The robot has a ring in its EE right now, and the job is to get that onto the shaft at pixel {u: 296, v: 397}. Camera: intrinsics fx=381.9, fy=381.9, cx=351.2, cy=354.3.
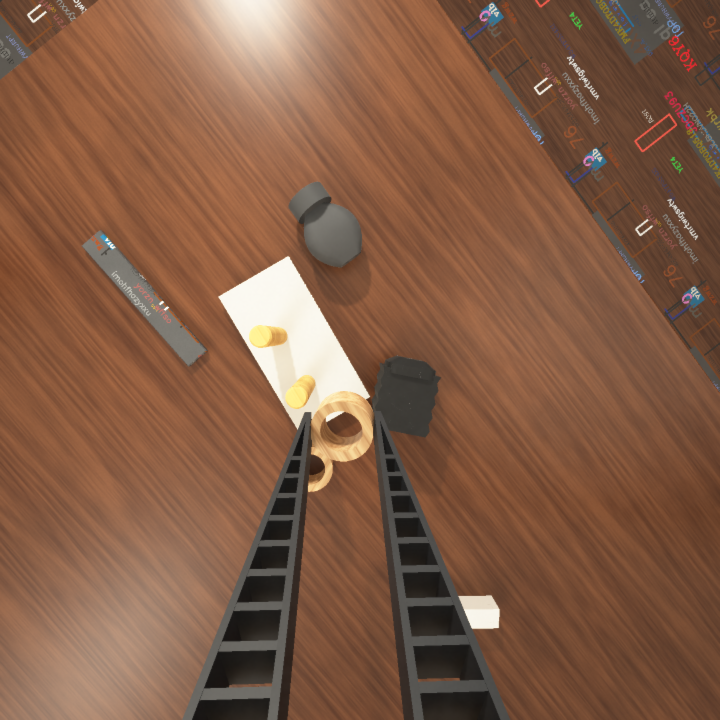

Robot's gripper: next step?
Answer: Swing the ring's rear end 7 deg right and 8 deg up in the image, pivoting on its leading end. Shift the ring 23.9 mm left and 9.8 mm up in the image. Then guide it straight on.
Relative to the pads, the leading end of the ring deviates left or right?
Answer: right
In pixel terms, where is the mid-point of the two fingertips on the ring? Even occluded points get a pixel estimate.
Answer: (342, 423)
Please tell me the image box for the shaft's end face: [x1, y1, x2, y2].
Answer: [287, 388, 305, 407]
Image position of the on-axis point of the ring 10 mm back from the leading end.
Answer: (342, 426)
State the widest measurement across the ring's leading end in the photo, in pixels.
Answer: 58
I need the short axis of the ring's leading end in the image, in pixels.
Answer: 54
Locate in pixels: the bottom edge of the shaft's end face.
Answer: (296, 407)
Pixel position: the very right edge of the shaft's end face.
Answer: (305, 397)
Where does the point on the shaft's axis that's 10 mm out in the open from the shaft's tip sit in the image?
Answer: (293, 401)
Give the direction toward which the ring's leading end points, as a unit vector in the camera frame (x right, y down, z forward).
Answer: [0.09, -0.19, 0.98]
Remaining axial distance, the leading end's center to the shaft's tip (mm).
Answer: Can't tell exactly when looking along the axis: about 0 to 16 mm. A side view would help.
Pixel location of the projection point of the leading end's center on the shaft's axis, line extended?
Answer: (295, 398)
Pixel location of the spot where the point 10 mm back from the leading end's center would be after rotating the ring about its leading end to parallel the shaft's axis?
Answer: (345, 423)
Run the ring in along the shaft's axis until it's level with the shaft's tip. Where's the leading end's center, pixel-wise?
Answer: (345, 417)
